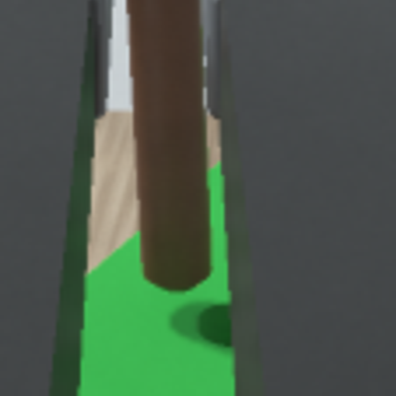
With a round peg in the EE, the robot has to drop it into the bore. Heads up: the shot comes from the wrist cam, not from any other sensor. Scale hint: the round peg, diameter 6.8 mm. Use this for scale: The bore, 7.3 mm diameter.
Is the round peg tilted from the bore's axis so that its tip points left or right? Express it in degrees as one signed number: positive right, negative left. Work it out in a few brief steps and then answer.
Tip at [177, 279]
20 mm back along its center line: [168, 89]
If it were straight, that would be at [174, 89]
The difference has a component of 6.7 px left
At about 10.81 px/mm, that's 6.7 / 10.81 = 0.6 mm
Its upper end leans asin(0.6 / 20) = 2° that way, so its tip points right
Final answer: 2

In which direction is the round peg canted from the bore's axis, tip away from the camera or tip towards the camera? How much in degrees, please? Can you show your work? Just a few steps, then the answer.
If it were straight, the round peg would be seen about 57° from end-on
It's seen about 57° from end-on
Its upper end leans 57 - 57 = 0°
Final answer: 0 deg

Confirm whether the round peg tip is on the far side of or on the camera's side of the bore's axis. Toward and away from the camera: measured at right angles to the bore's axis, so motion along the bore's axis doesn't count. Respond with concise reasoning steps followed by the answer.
Tip at [177, 279], bore at [234, 324]
Gap along the axis ≈ 3.4 mm
Pushed straight in, it lands at [178, 311]
Its miss has a component of 13.1 px away from the camera
Scale that way ≈ 6.12 px/mm
Offset = 13.1 / 6.12 = 2.1 mm
Final answer: far side

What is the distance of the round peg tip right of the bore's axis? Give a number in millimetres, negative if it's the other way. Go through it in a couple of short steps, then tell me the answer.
Tip at [177, 279], bore at [234, 324]
Gap along the axis ≈ 3.4 mm
Pushed straight in, it lands at [178, 311]
Its miss has a component of 55.9 px left
Scale that way ≈ 10.47 px/mm
Offset = 55.9 / 10.47 = 5.3 mm
Final answer: -5.3

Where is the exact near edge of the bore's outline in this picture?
[235, 346]

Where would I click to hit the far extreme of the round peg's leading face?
[177, 266]

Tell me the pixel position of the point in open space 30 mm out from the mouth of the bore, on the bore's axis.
[232, 34]

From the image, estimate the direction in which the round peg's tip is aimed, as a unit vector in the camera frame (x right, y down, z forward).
[0.05, 0.96, 0.28]

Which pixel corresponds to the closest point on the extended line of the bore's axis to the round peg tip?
[234, 292]

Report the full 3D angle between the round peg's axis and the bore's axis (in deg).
2
